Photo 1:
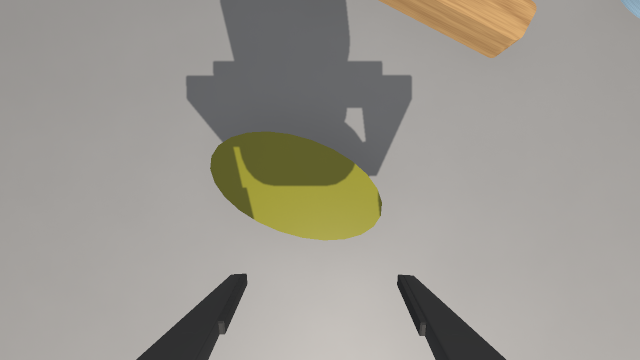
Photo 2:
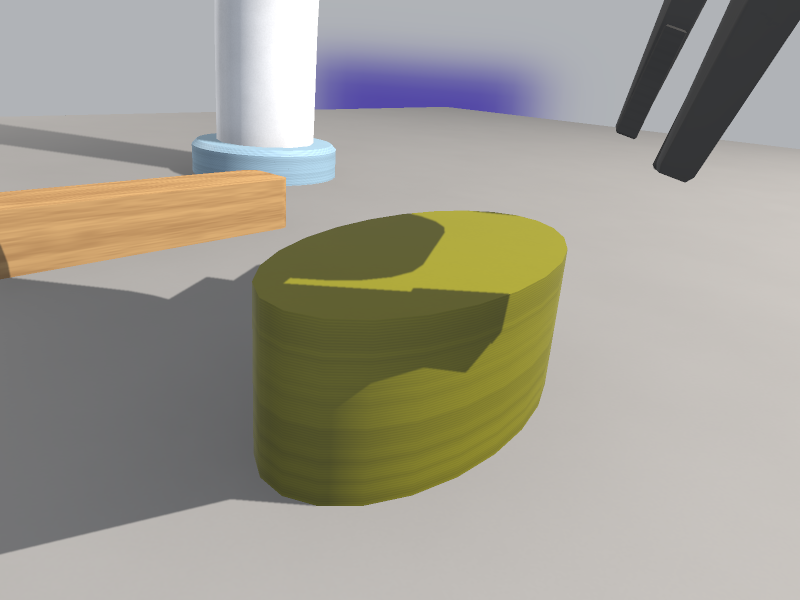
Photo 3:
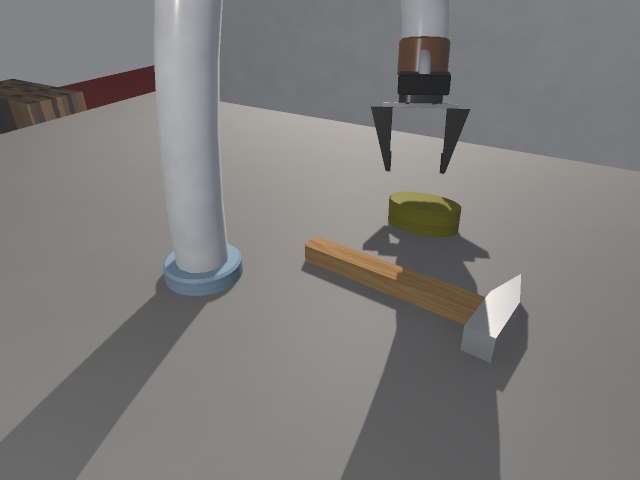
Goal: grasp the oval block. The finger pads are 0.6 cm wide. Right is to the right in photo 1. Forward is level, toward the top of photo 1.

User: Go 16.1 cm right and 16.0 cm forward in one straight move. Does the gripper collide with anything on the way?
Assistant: No.
